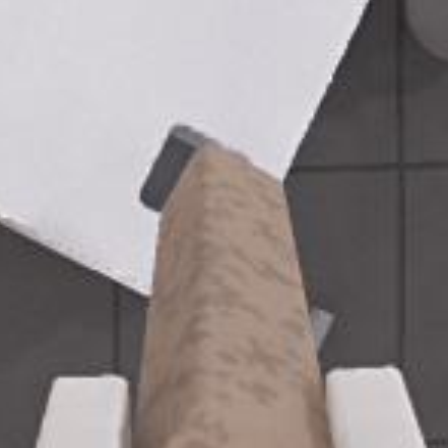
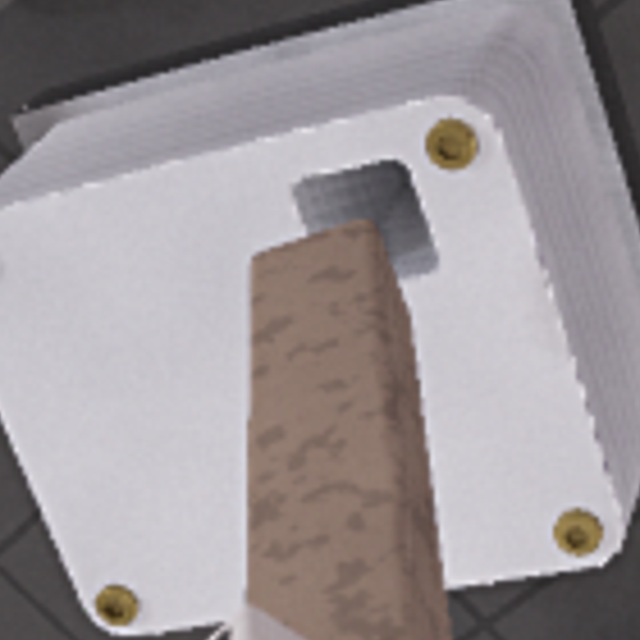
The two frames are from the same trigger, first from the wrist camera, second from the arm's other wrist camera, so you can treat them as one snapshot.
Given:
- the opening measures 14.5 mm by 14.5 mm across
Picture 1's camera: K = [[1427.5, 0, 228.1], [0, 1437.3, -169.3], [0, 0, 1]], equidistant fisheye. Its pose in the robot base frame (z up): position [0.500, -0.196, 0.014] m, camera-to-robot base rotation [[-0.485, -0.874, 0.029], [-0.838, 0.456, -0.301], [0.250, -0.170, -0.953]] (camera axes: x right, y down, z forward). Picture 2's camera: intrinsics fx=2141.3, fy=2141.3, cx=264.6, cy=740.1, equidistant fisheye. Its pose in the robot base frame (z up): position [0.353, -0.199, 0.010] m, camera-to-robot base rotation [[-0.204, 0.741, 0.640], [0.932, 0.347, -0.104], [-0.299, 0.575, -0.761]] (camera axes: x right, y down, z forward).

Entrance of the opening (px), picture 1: (195, 180)
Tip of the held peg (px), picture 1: (221, 201)
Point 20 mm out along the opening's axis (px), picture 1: (226, 189)
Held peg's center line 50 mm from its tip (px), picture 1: (225, 319)
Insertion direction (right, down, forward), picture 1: [-0.25, 0.17, 0.95]
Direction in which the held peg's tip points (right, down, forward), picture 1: [-0.01, -0.01, 1.00]
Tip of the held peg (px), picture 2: (331, 291)
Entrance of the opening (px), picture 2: (364, 227)
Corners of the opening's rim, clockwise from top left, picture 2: (286, 184), (403, 156), (442, 272), (327, 296)
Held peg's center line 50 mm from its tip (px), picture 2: (346, 546)
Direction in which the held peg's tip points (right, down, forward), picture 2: [0.00, -0.62, 0.79]
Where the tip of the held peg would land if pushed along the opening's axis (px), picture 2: (378, 222)
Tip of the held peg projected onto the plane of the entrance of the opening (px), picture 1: (191, 191)
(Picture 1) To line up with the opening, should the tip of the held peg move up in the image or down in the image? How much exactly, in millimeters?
Up, 1.8 mm
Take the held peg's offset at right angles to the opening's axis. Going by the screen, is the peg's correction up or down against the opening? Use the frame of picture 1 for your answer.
The correction is up on the screen.
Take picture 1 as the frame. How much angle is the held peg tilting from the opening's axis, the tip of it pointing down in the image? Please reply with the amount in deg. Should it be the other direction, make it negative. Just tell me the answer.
-11
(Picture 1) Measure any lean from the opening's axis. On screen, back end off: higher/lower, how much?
Lower, 11°
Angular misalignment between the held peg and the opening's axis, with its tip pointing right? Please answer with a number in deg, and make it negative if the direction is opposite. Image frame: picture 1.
13
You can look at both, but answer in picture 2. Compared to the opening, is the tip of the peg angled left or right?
Left.
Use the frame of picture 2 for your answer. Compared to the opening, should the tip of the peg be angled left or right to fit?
Right.
